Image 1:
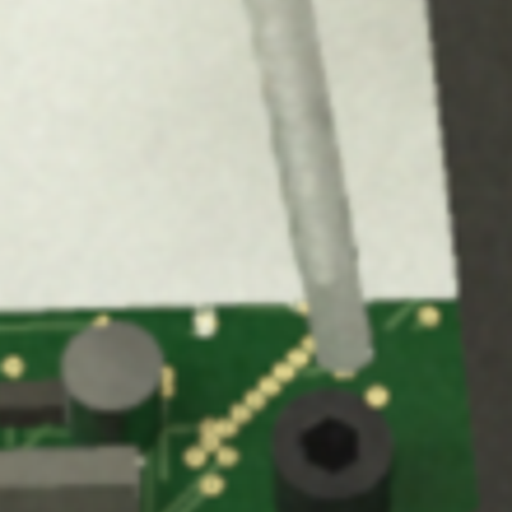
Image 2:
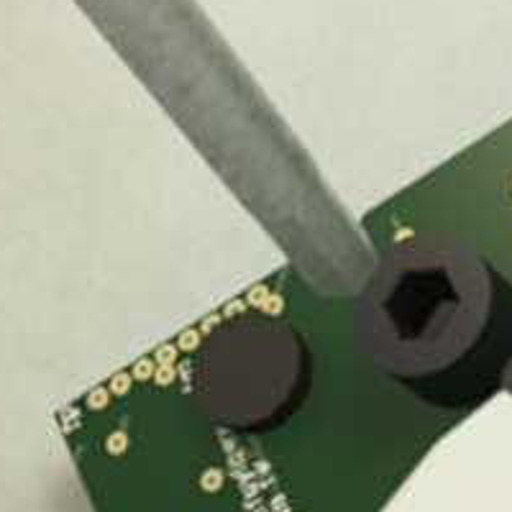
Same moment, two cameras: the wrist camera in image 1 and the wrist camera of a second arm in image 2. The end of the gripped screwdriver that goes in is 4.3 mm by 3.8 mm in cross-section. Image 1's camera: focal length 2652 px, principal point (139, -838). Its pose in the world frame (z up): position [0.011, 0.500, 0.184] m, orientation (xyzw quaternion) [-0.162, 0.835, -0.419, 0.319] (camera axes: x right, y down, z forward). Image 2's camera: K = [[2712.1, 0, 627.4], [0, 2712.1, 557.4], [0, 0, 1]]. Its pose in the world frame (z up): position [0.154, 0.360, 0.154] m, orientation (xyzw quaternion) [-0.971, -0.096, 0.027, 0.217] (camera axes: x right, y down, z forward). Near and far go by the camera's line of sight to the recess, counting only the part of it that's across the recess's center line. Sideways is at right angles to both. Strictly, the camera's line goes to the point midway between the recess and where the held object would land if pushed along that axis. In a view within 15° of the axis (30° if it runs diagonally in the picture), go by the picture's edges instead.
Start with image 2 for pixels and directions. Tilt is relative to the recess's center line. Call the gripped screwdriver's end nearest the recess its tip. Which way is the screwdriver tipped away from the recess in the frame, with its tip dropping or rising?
dropping

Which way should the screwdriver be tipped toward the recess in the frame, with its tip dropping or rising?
rising

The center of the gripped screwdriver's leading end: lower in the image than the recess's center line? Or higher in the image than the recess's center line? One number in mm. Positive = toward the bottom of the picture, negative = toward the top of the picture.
1.1

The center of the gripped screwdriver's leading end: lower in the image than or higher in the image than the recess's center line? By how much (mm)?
lower, 1.1 mm

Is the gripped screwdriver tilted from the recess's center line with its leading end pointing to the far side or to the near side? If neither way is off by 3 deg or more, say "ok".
ok
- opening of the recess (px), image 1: (331, 442)
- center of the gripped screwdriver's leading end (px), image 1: (344, 351)
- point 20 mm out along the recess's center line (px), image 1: (331, 251)
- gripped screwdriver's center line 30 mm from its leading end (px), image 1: (286, 49)
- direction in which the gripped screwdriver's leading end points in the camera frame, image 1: [0.16, 0.86, 0.48]
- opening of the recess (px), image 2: (420, 303)
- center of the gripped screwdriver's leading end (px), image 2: (343, 266)
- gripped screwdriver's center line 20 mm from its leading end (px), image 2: (202, 85)
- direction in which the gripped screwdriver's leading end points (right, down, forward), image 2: [0.23, 0.32, 0.92]
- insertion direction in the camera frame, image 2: [0.34, 0.26, 0.90]
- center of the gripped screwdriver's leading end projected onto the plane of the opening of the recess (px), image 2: (411, 322)
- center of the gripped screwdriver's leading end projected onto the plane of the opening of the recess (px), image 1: (344, 432)

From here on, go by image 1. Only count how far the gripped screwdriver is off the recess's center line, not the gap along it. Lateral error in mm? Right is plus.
0.9 mm

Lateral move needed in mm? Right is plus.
-0.9 mm
